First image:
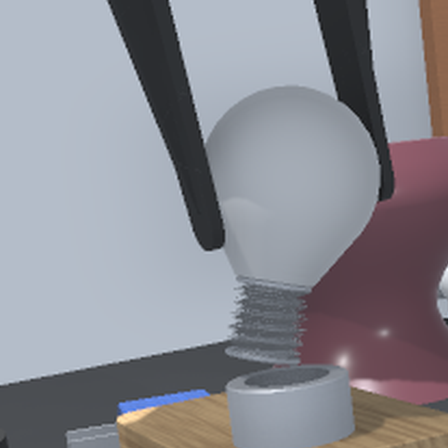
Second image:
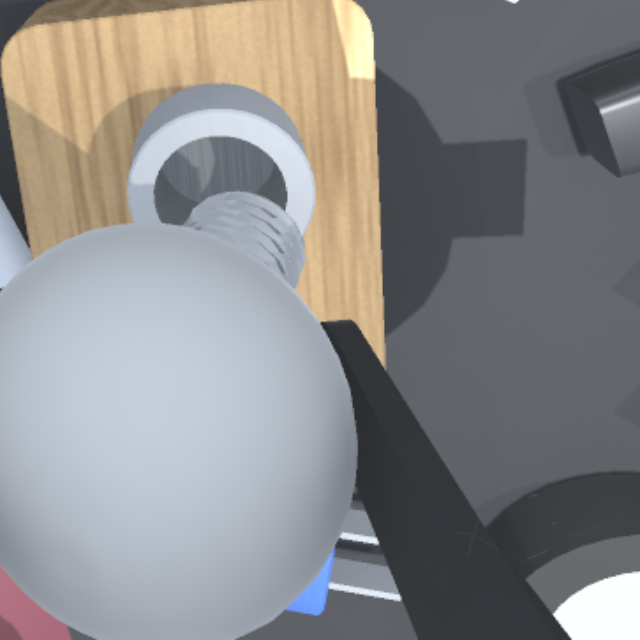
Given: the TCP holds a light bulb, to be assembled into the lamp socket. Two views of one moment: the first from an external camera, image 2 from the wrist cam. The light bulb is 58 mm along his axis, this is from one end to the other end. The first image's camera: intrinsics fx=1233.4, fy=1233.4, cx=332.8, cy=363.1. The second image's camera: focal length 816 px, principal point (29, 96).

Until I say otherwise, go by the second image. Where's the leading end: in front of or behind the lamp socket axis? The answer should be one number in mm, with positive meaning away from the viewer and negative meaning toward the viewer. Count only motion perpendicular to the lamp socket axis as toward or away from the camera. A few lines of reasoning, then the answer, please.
The second image: leading end at (244, 244), lamp socket at (219, 196)
The first image: leading end at (262, 359), lamp socket at (286, 377)
Let g be the gap along the axis, d the offset away from the second image's camera, and s the offset to the right in the second image
s ≈ 2.8 mm
In the second image it looks 6.7 mm out along the axis: 0.41 g + 0.91 d - 0.03 s = 6.7
In the first image it looks 4.5 mm out along the axis: 0.98 g + 0.17 d - 0.07 s = 4.5
Solving: g = 3.8 mm, d = 5.7 mm
Final answer: 5.7

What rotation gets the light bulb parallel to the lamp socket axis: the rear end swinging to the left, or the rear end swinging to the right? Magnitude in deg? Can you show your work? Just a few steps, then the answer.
Leading end at (244, 244)
50 mm back along its center line: (106, 495)
If it were straight, that would be at (279, 531)
The difference has a component of 171.2 px to the left
At about 12.0 px/mm, that's 171.2 / 12.0 = 14.3 mm
Its rear end leans asin(14.3 / 50) = 17° that way, so its leading end points to the right
Final answer: 17 degrees right

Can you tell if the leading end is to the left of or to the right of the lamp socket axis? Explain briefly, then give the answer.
Leading end at (244, 244), lamp socket at (219, 196)
Gap along the axis ≈ 3.8 mm
Pushed straight in, it lands at (242, 231)
Its miss has a component of 20.1 px to the right
Scale that way ≈ 7.2 px/mm
Offset = 20.1 / 7.2 = 2.8 mm
Final answer: Right
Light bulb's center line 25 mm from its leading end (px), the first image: (279, 243)
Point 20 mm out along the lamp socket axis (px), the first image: (275, 284)
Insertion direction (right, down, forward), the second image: [0.19, -0.30, 0.94]
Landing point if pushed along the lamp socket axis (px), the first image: (264, 376)

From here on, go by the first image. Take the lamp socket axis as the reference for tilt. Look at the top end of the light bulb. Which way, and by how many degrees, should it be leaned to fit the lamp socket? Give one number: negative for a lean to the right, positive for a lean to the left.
+16°

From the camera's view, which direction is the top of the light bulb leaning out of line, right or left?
Right
